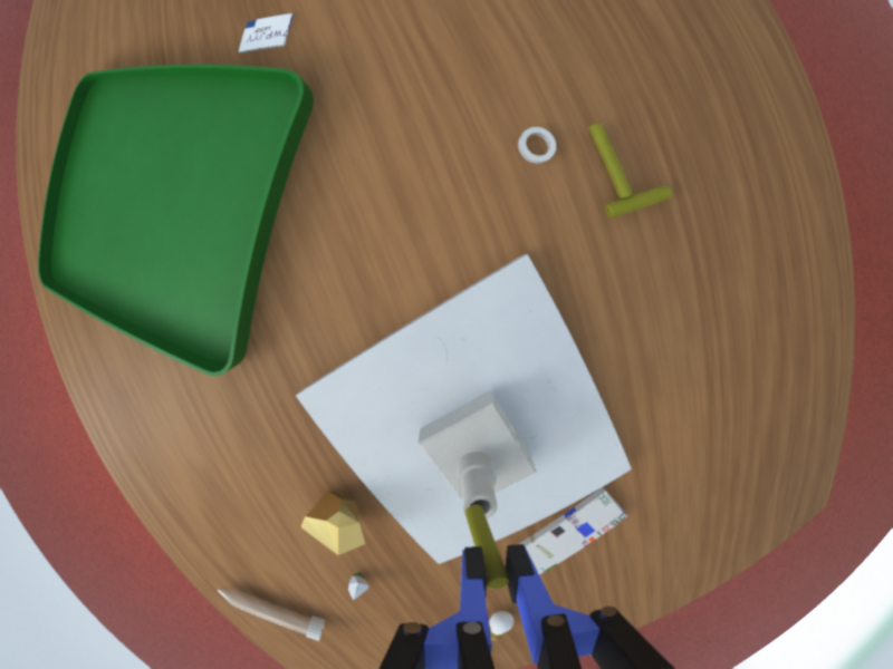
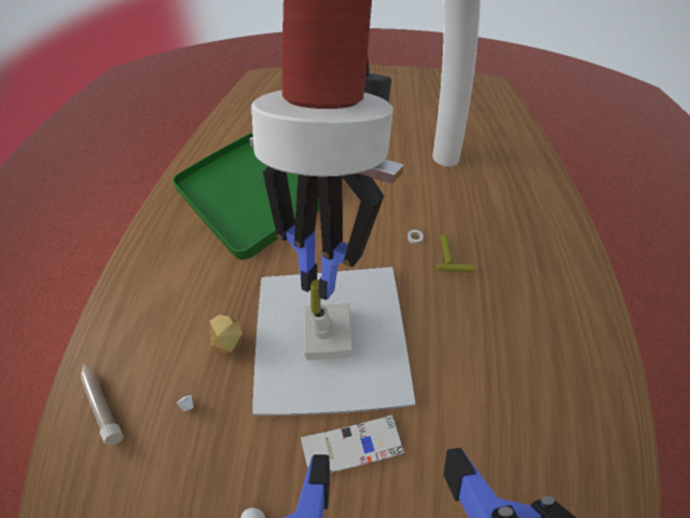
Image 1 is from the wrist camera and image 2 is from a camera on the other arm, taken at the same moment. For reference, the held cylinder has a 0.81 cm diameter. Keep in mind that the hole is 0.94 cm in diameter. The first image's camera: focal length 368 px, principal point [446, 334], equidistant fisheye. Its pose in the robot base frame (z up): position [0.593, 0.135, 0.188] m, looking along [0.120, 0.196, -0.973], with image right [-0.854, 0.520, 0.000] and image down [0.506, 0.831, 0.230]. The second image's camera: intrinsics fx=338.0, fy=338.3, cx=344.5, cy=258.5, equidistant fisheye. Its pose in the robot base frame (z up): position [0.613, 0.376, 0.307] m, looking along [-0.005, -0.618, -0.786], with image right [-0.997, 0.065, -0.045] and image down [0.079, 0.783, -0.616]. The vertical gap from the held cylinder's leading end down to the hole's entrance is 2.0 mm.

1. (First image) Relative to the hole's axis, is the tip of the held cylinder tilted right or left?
left

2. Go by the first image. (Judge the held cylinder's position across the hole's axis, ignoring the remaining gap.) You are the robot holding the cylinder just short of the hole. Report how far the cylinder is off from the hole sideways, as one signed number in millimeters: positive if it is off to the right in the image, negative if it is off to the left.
-3 mm

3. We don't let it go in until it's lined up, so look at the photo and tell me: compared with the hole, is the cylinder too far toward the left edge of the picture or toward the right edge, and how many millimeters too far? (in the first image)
Toward the left edge, 3 mm

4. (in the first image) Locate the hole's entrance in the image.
[480, 508]

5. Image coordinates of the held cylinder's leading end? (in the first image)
[473, 510]

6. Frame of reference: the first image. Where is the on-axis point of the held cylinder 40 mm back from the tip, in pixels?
[496, 578]

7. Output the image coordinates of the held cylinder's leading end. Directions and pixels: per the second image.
[315, 309]

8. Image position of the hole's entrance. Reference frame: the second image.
[319, 312]

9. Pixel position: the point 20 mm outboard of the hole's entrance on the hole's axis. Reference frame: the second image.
[316, 299]

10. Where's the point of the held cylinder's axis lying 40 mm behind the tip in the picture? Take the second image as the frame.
[316, 285]

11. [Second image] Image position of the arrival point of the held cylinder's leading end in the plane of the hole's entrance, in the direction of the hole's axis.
[315, 310]

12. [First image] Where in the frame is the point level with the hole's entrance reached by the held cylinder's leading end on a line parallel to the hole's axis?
[473, 508]

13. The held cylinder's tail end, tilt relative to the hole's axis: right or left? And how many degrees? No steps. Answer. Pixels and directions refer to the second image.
right, 6.5 degrees

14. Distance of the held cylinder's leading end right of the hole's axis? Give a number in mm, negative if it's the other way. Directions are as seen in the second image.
-2
